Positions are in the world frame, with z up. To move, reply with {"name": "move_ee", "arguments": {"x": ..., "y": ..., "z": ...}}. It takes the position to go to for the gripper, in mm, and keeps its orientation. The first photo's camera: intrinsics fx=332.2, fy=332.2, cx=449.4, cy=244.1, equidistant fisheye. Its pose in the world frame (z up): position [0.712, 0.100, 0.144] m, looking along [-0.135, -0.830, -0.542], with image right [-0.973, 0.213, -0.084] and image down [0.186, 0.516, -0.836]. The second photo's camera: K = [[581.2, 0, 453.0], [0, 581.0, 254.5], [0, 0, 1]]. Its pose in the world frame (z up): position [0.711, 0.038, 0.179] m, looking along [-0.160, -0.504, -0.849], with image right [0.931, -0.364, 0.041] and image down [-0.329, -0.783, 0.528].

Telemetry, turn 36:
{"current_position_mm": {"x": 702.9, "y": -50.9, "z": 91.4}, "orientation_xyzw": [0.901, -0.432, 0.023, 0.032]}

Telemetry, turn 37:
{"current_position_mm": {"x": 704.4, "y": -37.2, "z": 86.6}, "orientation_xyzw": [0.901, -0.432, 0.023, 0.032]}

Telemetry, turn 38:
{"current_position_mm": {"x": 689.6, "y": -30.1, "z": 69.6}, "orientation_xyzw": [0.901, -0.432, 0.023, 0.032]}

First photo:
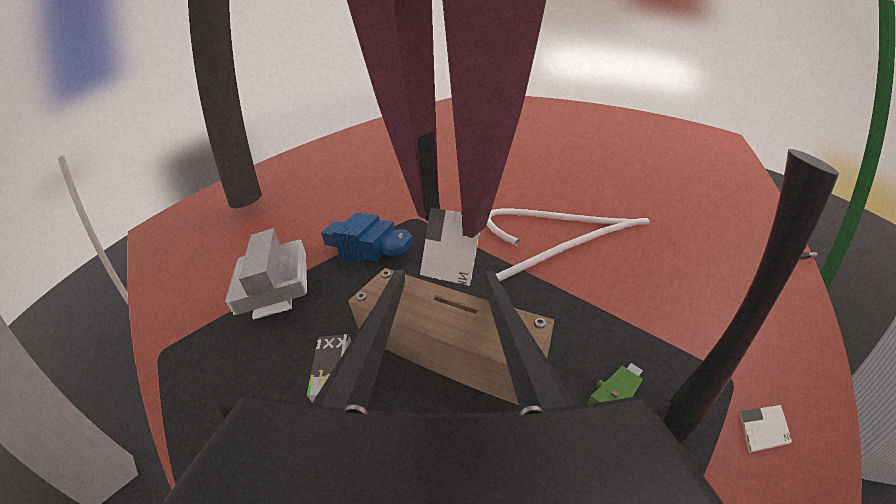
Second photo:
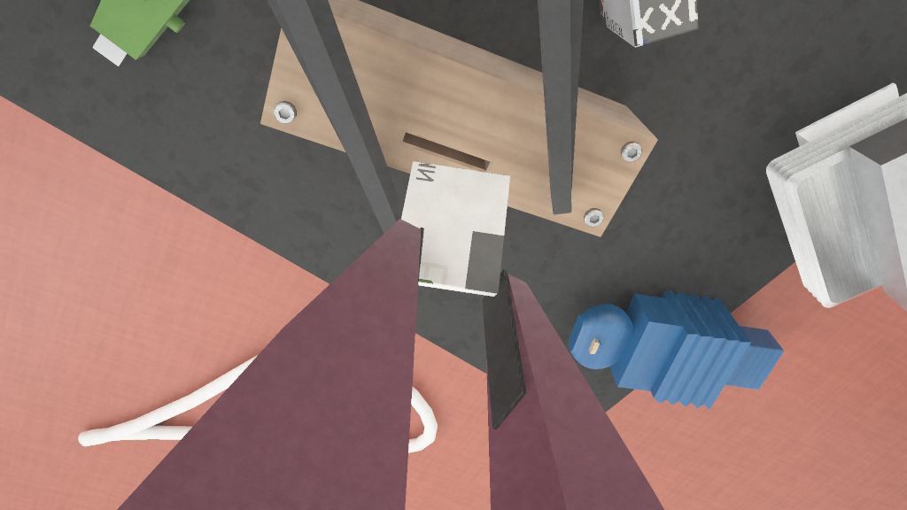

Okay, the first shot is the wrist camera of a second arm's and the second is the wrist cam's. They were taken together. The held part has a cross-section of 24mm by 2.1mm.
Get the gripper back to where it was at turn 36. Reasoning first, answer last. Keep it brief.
Now at {"x": 689.6, "y": -30.1, "z": 69.6}
Move by {"x": 13.3, "y": -20.8, "z": 21.8}
x: 689.6 + 13.3 = 702.9
y: -30.1 - 20.8 = -50.9
z: 69.6 + 21.8 = 91.4
=> {"name": "move_ee", "arguments": {"x": 702.9, "y": -50.9, "z": 91.4}}
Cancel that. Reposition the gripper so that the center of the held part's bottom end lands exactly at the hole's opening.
{"name": "move_ee", "arguments": {"x": 686.0, "y": -30.9, "z": 52.5}}
